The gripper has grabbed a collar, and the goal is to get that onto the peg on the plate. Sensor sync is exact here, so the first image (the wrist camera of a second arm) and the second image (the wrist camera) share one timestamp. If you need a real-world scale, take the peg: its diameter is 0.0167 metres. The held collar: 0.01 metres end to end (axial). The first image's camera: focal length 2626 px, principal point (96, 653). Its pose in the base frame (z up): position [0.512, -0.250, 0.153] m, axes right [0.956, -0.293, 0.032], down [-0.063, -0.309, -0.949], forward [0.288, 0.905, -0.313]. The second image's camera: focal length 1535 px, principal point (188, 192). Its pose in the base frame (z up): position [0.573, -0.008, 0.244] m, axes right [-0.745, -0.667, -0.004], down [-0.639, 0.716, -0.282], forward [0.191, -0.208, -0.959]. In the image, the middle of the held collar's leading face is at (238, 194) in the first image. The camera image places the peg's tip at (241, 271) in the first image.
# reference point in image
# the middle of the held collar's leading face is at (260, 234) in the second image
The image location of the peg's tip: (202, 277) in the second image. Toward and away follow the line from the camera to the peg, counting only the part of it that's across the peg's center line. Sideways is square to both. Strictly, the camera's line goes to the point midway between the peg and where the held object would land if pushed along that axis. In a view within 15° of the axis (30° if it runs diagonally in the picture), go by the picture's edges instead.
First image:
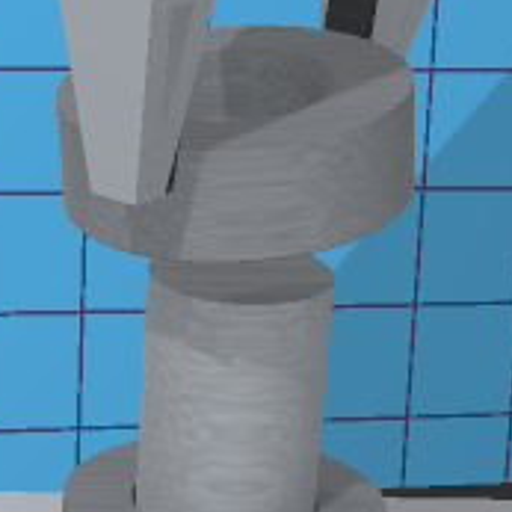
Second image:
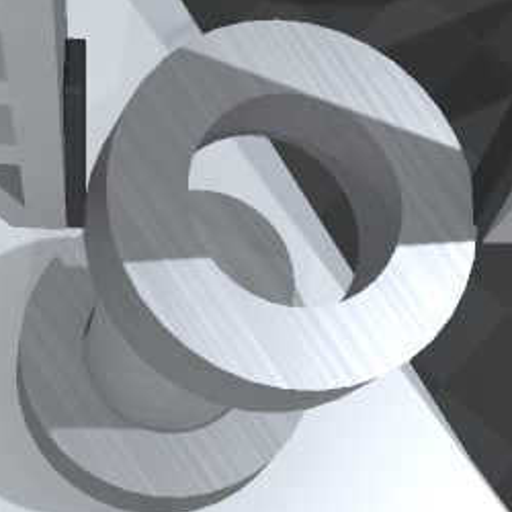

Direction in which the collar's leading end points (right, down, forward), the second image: [-0.25, 0.31, 0.92]
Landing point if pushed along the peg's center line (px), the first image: (232, 285)
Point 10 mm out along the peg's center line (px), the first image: (249, 163)
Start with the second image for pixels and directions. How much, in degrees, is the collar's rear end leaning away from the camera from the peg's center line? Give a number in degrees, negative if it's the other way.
-1
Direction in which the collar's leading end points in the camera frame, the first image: [0.07, 0.85, 0.52]
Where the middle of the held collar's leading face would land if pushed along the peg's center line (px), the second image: (242, 266)
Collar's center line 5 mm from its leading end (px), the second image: (278, 216)
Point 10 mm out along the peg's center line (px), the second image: (220, 238)
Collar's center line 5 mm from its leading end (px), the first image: (236, 139)
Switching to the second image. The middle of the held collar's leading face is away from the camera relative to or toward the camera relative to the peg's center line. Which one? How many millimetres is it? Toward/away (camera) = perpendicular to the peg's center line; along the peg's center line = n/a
Away, 2.6 mm
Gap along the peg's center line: 8.4 mm
